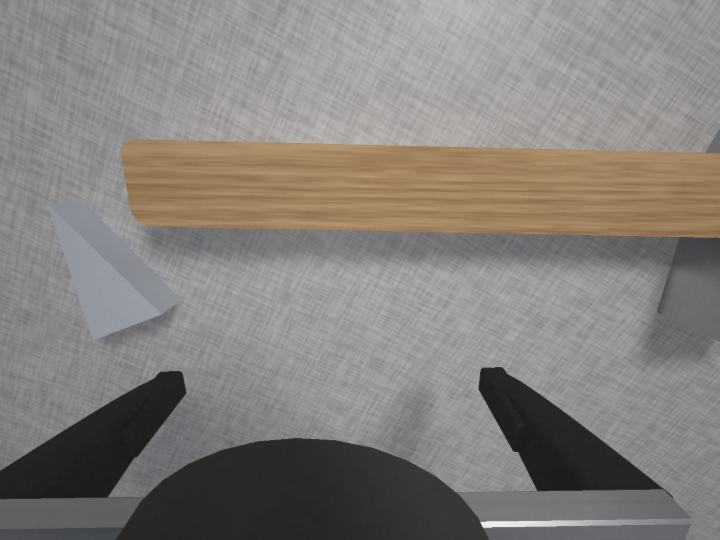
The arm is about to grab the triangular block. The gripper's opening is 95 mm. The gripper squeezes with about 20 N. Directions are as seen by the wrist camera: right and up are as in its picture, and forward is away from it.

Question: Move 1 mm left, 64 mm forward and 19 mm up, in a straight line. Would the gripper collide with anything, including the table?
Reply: Yes.

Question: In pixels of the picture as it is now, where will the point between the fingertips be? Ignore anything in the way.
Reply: (341, 301)

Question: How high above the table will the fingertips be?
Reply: -22 mm

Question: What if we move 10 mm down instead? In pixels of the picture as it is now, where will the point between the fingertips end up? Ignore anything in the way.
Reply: (333, 410)

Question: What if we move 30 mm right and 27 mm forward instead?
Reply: (411, 358)
